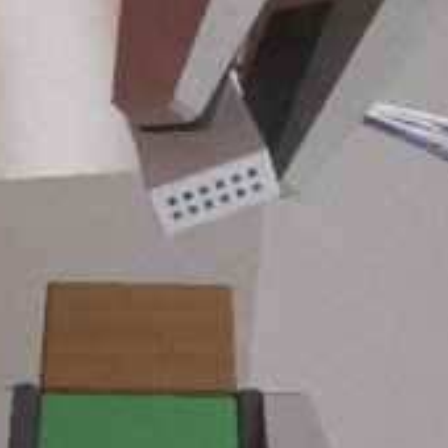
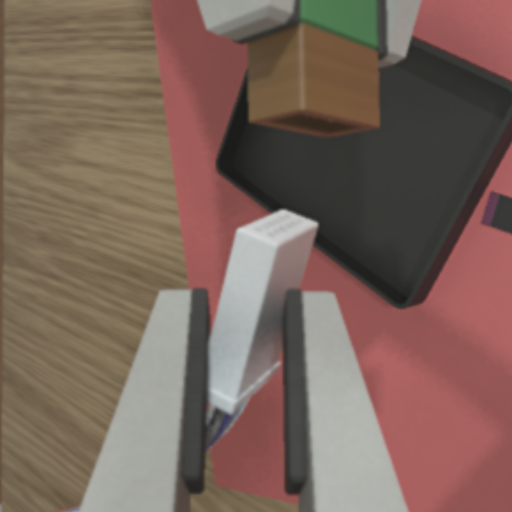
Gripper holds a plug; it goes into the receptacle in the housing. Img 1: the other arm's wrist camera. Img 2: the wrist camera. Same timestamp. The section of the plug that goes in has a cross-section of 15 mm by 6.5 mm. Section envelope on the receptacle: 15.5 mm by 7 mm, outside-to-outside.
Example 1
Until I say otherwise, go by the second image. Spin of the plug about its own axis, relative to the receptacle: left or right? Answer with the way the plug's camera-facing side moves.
Right
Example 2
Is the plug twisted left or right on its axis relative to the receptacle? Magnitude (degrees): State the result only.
19° right
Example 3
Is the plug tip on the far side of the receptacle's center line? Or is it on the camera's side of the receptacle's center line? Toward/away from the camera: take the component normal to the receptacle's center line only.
Camera's side
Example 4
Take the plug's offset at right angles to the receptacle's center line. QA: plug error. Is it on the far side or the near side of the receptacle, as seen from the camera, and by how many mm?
Near side, 6 mm
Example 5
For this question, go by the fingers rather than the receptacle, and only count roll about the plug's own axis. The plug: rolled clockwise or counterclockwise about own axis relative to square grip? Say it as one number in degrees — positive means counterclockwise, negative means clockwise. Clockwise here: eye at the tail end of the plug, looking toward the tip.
28
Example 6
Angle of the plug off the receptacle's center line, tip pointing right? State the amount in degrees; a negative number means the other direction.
16
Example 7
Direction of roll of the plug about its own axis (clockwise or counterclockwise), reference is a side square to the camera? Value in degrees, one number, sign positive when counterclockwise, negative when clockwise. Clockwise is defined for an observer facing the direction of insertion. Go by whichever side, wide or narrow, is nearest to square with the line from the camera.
21
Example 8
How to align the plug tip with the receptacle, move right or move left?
Right
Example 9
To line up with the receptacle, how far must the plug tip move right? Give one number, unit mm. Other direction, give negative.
6
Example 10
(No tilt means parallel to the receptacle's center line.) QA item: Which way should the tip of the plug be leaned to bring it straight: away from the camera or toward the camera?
The tip should be leaned 23° away from the camera.
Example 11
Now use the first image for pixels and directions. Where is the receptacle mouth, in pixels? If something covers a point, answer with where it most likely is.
(139, 309)
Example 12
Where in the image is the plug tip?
(214, 194)
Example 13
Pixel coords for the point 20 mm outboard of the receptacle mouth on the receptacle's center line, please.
(142, 165)
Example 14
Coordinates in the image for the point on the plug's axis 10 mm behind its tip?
(201, 159)
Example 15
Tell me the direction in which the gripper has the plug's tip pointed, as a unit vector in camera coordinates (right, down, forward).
[0.09, 0.53, -0.84]
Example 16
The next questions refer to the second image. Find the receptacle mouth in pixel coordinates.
(316, 124)
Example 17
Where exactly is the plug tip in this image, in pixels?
(280, 225)
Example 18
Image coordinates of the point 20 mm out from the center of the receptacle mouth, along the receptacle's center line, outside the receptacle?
(318, 251)
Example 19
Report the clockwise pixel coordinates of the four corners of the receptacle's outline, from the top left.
(266, 121), (301, 113), (363, 127), (328, 134)
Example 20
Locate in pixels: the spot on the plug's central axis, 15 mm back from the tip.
(256, 312)
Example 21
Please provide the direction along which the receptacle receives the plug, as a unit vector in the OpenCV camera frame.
[-0.02, -1.00, 0.03]
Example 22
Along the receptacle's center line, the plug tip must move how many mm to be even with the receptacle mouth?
16 mm
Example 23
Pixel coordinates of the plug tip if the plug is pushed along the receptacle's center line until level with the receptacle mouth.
(278, 117)
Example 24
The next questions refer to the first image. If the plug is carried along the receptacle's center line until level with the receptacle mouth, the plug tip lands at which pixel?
(217, 312)
